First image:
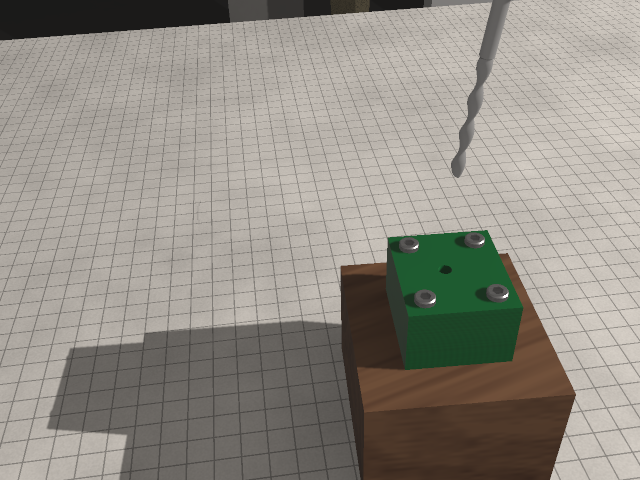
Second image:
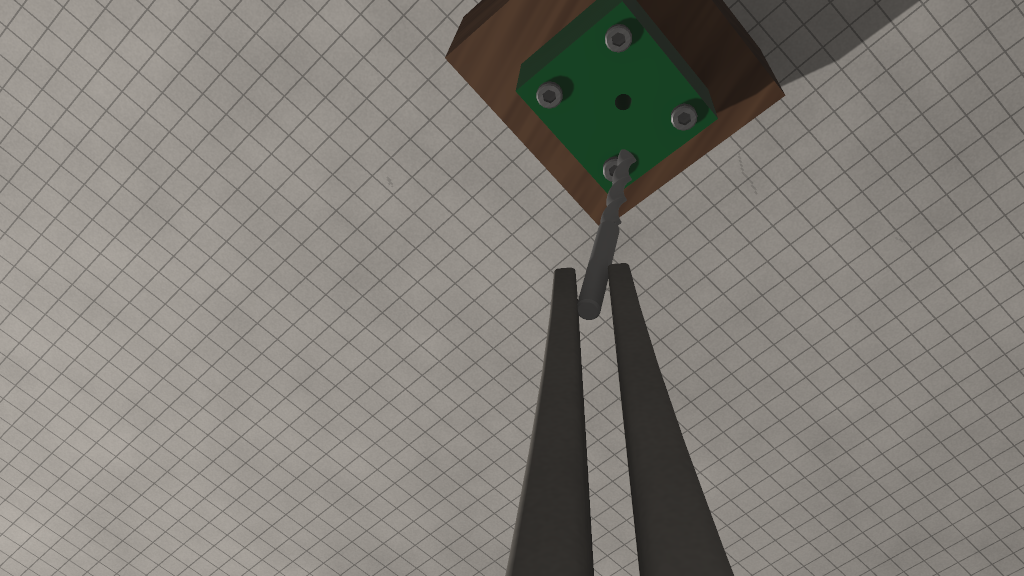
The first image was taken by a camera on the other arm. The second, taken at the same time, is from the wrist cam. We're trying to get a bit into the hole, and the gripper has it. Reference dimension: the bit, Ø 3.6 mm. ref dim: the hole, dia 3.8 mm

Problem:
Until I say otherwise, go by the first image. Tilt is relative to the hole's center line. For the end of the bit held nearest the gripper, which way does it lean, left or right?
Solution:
right
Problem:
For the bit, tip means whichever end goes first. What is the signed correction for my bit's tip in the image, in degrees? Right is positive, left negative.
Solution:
7°
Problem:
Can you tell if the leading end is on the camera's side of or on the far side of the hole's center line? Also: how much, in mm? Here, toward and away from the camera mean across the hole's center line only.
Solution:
0.0 mm
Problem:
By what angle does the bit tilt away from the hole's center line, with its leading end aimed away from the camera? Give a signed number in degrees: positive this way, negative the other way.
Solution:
2
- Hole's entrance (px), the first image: (445, 269)
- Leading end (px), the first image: (455, 173)
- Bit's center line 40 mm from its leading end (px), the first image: (495, 24)
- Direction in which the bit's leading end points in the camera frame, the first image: [-0.08, 0.75, 0.66]
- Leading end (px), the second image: (627, 155)
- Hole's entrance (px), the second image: (623, 102)
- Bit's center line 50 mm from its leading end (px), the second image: (595, 281)
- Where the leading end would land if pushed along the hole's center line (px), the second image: (623, 102)
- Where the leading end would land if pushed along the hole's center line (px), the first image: (445, 269)
